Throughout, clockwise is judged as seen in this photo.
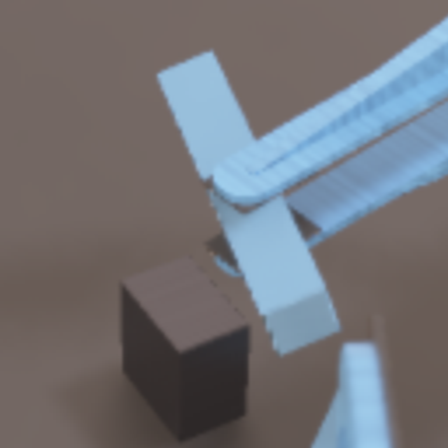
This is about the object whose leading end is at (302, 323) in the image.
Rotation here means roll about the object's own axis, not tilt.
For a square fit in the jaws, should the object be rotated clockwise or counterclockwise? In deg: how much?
16.2 degrees clockwise
